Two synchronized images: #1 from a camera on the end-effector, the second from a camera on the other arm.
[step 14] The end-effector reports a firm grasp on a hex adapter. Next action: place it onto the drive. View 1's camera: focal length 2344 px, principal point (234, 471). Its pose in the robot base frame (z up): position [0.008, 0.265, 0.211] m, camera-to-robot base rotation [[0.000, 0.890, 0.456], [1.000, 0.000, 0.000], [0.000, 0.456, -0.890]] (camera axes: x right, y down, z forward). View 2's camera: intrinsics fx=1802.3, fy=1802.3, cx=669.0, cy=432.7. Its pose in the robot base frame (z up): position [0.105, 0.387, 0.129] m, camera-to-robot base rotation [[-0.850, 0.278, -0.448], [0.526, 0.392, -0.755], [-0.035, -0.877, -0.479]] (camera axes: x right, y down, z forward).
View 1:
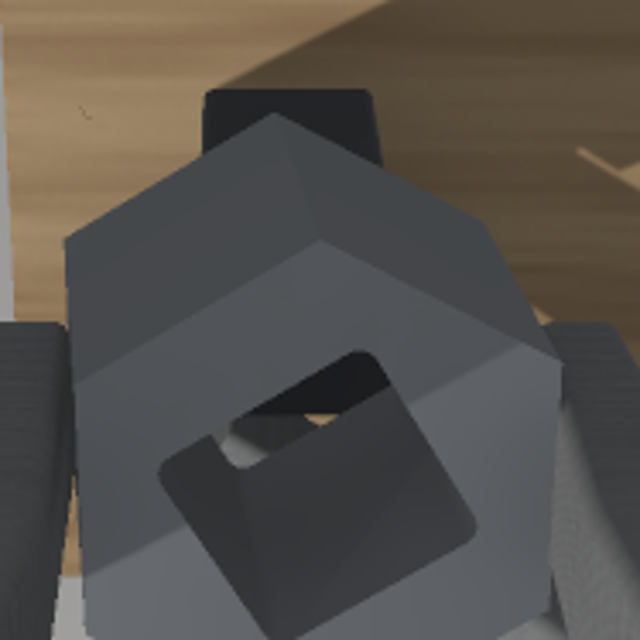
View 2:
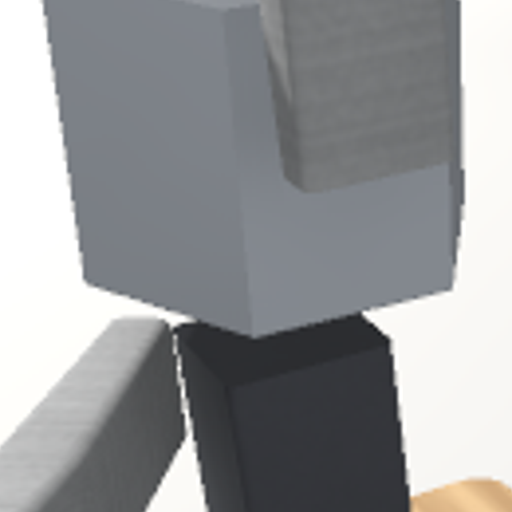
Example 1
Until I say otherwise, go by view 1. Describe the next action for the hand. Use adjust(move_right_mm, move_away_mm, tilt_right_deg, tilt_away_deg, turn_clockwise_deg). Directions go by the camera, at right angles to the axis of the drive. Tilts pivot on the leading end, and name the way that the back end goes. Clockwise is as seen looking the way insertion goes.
adjust(1.4, 1.9, -5, 1, 31)
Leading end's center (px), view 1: (274, 340)
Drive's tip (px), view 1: (296, 326)
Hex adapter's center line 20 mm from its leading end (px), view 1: (313, 480)
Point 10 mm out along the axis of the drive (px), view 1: (300, 392)
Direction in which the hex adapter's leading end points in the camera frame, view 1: [-0.09, -0.43, 0.90]
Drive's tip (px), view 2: (281, 334)
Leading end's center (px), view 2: (284, 243)
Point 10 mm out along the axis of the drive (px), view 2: (261, 207)
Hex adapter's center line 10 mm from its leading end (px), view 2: (274, 114)
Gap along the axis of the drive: 0.0063 m
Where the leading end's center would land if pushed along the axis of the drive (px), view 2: (296, 321)
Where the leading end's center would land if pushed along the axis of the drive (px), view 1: (273, 300)

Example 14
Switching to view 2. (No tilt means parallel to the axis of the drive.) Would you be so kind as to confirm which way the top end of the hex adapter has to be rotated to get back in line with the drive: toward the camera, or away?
Away
